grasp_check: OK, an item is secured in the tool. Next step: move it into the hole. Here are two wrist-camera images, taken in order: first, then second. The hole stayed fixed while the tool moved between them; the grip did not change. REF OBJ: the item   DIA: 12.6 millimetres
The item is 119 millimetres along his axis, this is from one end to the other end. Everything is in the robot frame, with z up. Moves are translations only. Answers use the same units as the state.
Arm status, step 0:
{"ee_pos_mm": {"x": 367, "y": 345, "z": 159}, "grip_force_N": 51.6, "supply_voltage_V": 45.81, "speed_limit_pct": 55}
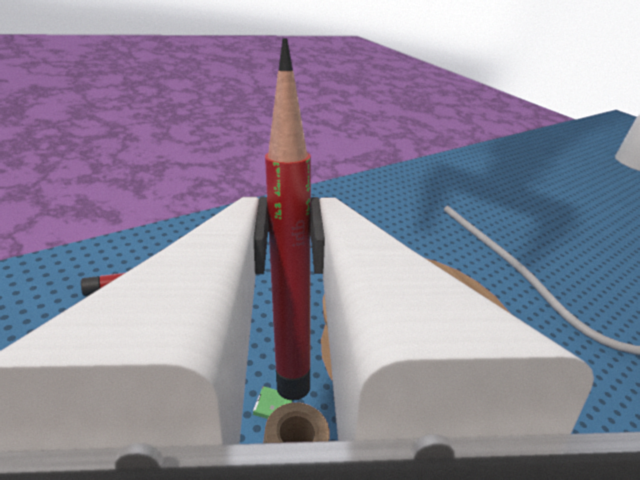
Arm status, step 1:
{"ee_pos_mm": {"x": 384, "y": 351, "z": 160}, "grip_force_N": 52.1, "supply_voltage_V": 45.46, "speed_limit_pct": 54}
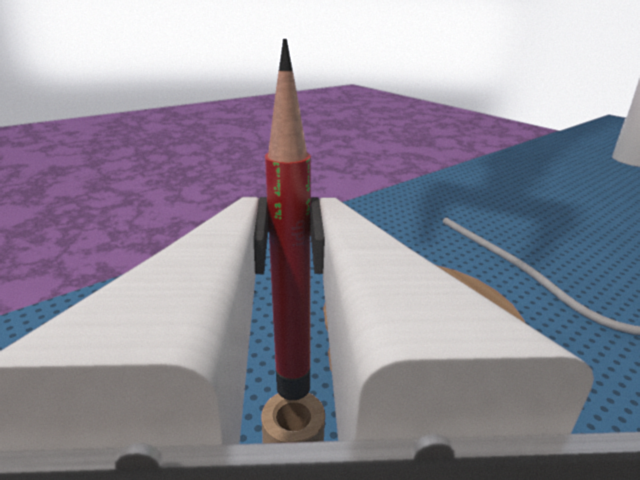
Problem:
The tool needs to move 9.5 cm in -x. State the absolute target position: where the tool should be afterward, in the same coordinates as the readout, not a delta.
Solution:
{"x": 289, "y": 351, "z": 160}
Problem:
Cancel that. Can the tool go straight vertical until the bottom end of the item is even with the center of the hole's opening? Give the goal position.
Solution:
{"x": 384, "y": 351, "z": 152}
